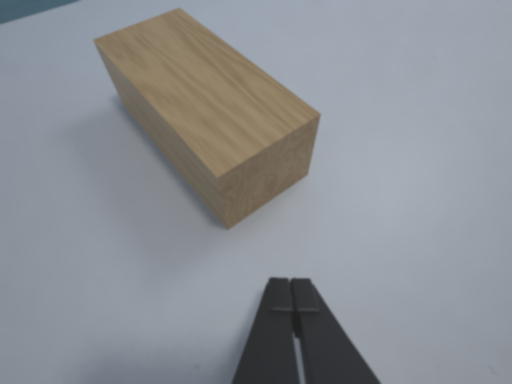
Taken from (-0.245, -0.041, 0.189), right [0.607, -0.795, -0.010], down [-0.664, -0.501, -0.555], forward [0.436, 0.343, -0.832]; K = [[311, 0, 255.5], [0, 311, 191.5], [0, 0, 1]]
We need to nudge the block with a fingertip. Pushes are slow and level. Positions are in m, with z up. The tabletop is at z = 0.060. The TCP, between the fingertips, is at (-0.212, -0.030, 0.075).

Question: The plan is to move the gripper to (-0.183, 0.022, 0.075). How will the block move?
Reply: It slides along with almost no turn.
